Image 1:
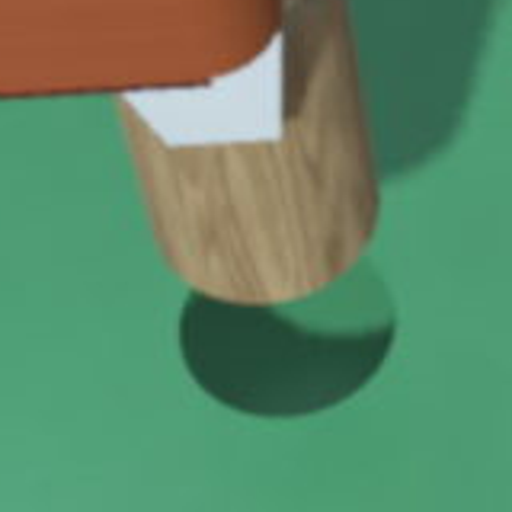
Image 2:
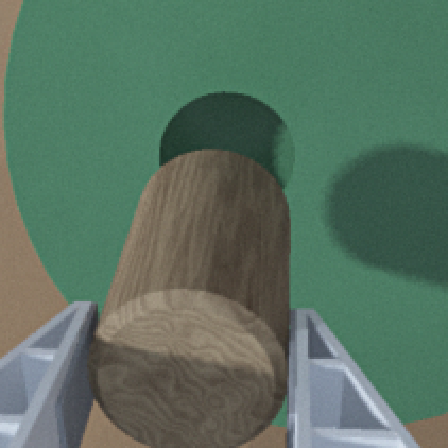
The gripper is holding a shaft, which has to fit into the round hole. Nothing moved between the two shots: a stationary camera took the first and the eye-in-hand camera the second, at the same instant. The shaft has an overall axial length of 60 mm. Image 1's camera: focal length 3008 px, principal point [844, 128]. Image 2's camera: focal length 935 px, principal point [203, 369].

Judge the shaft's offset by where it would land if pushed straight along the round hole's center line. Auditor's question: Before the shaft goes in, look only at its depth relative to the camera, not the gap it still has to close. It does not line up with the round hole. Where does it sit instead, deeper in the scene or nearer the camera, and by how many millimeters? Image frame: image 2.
Deeper in the scene, 0.9 mm
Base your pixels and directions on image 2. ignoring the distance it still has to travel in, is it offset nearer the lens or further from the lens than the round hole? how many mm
further from the lens, 0.9 mm
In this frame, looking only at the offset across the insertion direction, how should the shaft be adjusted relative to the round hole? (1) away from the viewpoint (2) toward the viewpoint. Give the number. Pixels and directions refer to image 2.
2
